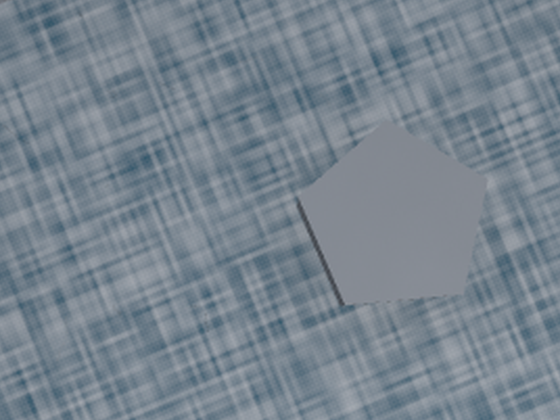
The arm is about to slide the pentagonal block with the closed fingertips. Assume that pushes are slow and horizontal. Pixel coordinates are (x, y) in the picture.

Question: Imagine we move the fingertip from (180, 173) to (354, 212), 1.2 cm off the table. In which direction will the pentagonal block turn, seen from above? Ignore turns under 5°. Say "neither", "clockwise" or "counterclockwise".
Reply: neither
